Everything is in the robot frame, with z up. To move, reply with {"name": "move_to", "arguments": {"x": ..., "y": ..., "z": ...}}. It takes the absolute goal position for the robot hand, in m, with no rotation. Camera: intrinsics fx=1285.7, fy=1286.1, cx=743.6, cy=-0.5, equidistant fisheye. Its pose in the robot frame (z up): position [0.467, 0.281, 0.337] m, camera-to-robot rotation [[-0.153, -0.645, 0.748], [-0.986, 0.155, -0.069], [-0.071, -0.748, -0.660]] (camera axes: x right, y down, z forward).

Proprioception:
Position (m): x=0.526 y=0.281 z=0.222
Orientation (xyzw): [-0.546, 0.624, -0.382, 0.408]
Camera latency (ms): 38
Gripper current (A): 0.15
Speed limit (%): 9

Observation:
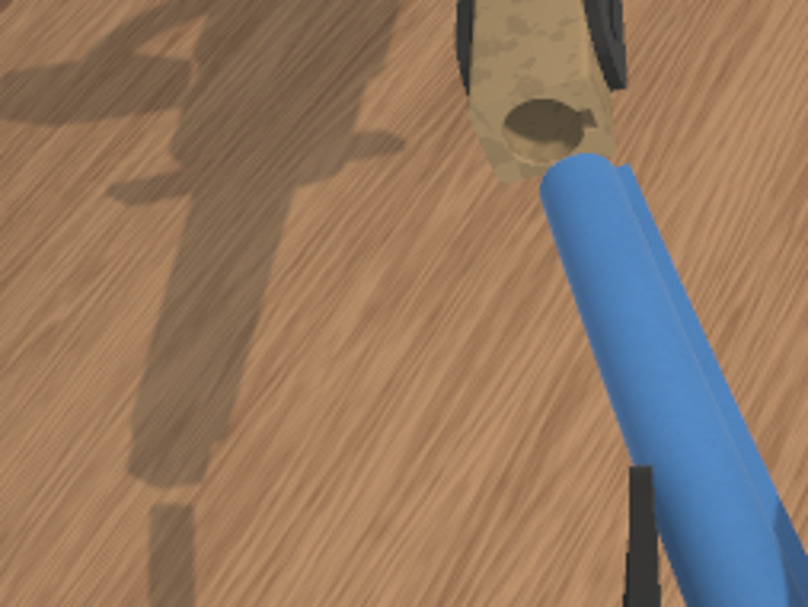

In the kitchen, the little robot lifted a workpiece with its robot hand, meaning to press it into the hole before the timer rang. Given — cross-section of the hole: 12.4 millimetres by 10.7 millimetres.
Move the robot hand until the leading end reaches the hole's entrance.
{"name": "move_to", "arguments": {"x": 0.538, "y": 0.285, "z": 0.220}}
